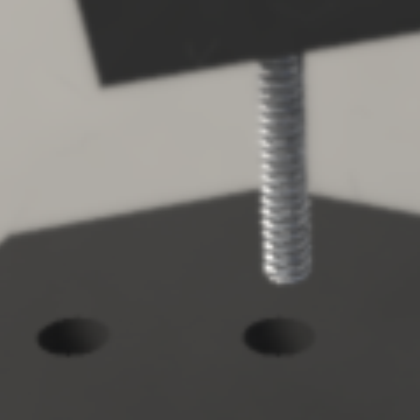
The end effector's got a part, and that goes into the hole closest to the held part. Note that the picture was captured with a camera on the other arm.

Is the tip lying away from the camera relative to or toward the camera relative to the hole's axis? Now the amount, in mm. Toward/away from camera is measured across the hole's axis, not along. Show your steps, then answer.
Tip at (287, 271), hole at (278, 336)
Gap along the axis ≈ 5.1 mm
Pushed straight in, it lands at (287, 344)
Its miss has a component of 8.0 px toward the camera
Scale that way ≈ 8.49 px/mm
Offset = 8.0 / 8.49 = 0.9 mm
Answer: toward, 0.9 mm
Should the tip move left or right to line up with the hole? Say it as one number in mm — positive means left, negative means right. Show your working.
Tip at (287, 271), hole at (278, 336)
Gap along the axis ≈ 5.1 mm
Pushed straight in, it lands at (287, 344)
Its miss has a component of 8.7 px right
Scale that way ≈ 15.91 px/mm
Offset = 8.7 / 15.91 = 0.5 mm
Answer: +0.5
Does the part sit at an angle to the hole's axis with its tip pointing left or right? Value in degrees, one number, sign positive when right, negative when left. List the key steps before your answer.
Tip at (287, 271)
10 mm back along its center line: (283, 130)
If it were straight, that would be at (286, 122)
The difference has a component of 4.0 px left
At about 16.7 px/mm, that's 4.0 / 16.7 = 0.2 mm
Its back end leans asin(0.2 / 10) = 1° that way, so its tip points right
Answer: +1
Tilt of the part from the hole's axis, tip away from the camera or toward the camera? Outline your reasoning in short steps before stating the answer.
Tip at (287, 271)
10 mm back along its center line: (283, 130)
If it were straight, that would be at (286, 122)
The difference has a component of 7.0 px toward the camera
At about 6.92 px/mm, that's 7.0 / 6.92 = 1.0 mm
Its back end leans asin(1.0 / 10) = 6° that way, so its tip points away from the camera
Answer: away
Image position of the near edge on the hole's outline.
(278, 356)
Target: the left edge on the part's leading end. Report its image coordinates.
(263, 272)
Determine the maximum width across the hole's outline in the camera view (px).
72 px
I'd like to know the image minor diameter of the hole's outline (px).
38 px
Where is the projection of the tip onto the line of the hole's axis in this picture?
(278, 264)
